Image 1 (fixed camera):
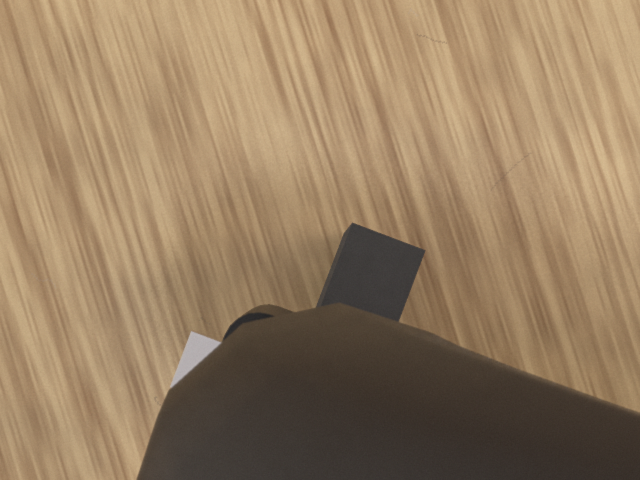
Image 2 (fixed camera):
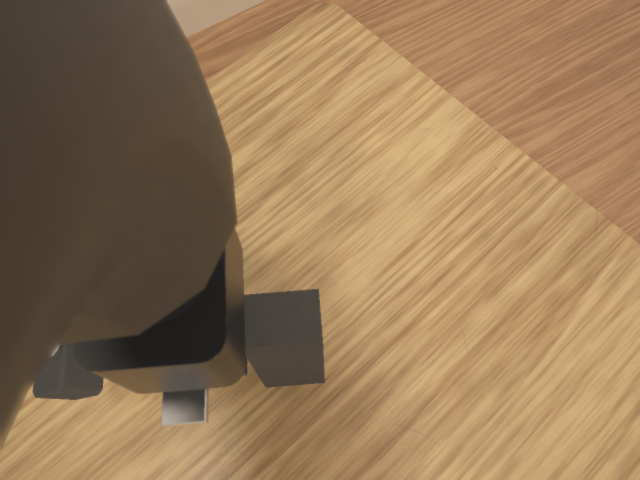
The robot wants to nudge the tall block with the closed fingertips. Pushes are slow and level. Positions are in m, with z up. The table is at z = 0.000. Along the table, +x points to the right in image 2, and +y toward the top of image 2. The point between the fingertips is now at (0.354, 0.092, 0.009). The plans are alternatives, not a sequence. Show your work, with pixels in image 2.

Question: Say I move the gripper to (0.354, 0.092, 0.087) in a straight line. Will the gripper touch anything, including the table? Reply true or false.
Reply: Path of the gripper's tip: (231, 367) to (207, 337)
Height above the table: 0.009 m to 0.087 m
Nothing is in the way.
Answer: false

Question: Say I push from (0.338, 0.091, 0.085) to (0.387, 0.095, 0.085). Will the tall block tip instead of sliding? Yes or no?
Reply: Center of mass: (288, 345)
Path: (178, 340) to (274, 332)
The push is 0.085 m up, and the edge of the base is 0.019 m past the center of mass.
Tipping takes table friction over about 0.2, and most tables have more.
Answer: Yes
